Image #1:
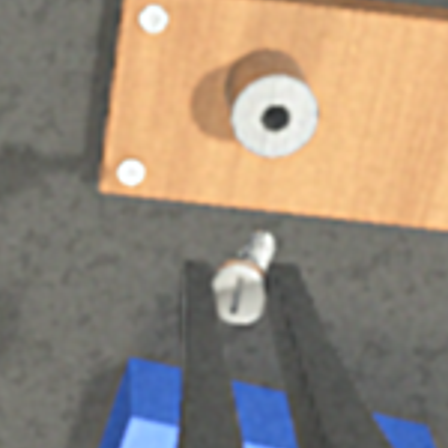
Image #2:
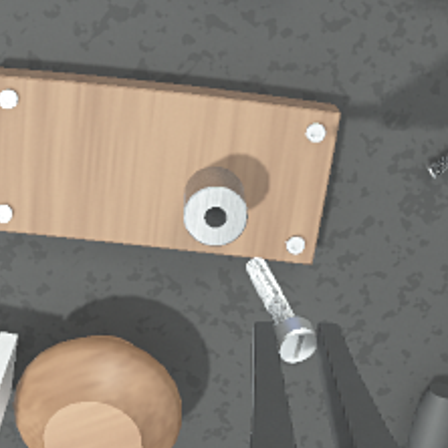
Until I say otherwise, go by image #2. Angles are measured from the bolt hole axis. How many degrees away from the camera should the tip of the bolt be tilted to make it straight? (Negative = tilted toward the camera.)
13°
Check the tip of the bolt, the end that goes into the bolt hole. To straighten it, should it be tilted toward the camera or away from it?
Away from it
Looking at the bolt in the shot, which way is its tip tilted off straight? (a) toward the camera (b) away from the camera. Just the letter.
a
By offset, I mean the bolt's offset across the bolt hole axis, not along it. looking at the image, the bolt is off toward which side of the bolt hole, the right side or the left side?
the right side
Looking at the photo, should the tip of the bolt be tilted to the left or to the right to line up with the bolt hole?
To the right.
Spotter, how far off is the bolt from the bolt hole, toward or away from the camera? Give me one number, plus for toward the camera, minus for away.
+4.2 mm
